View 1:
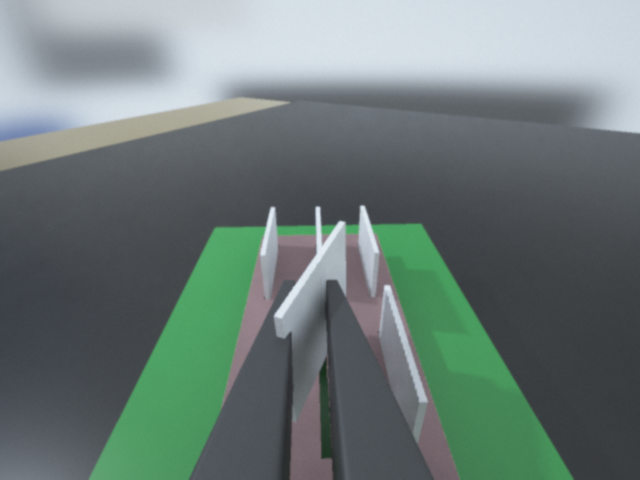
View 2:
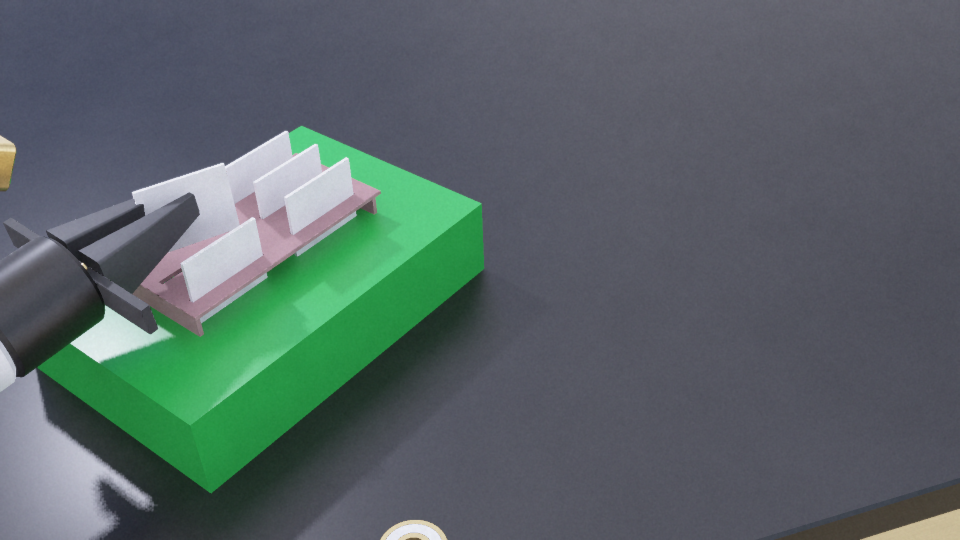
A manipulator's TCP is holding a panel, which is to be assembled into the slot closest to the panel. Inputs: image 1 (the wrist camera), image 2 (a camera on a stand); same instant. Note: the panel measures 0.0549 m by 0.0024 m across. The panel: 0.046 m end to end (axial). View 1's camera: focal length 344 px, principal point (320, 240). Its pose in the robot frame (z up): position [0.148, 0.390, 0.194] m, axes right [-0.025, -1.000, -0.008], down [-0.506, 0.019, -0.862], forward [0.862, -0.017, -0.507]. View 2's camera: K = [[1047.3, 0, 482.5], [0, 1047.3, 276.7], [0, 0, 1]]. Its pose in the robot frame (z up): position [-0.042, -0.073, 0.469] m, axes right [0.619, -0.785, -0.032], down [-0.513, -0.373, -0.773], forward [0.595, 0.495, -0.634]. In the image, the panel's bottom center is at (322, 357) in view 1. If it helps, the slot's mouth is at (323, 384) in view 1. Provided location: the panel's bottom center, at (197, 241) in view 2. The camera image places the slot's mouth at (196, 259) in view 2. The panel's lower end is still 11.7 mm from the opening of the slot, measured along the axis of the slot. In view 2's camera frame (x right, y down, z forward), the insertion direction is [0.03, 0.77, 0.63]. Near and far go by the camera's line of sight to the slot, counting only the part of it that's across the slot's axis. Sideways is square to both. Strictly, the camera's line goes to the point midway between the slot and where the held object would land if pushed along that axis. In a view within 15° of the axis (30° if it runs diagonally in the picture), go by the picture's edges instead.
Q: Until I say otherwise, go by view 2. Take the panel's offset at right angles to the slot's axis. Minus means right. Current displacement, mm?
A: -2.7 mm

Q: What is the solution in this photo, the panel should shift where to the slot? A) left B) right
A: A

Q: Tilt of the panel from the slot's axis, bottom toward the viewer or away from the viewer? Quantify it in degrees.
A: Toward, 2°

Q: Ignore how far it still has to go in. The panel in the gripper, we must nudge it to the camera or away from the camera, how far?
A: To the camera, 2.1 mm.

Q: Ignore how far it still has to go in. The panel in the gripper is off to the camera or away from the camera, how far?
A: Away from the camera, 2.1 mm.

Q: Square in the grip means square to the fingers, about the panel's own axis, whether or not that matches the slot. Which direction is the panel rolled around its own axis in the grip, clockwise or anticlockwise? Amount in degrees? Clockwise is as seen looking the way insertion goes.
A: Clockwise, 22°

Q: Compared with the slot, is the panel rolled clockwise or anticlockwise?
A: Clockwise

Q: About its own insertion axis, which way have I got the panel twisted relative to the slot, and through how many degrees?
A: Clockwise, through 22 degrees.

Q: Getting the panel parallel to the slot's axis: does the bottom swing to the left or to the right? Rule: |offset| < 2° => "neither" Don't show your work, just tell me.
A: neither
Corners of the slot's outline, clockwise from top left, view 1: (317, 332), (325, 332), (332, 458), (321, 458)
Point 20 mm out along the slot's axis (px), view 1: (323, 349)
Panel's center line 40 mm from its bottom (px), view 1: (317, 274)
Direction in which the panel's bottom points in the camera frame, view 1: [0.05, 0.86, 0.51]
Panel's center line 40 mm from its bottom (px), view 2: (181, 186)
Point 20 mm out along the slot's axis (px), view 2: (190, 233)
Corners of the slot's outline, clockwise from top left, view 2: (158, 282), (229, 236), (233, 238), (162, 284)
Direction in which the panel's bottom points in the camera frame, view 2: [0.06, 0.78, 0.62]
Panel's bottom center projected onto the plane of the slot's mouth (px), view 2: (200, 256)
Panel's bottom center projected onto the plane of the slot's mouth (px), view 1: (322, 377)

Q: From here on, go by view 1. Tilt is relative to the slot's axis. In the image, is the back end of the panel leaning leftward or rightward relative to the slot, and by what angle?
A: Leftward, 2°

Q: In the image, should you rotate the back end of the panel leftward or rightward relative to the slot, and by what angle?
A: Rightward, 2°
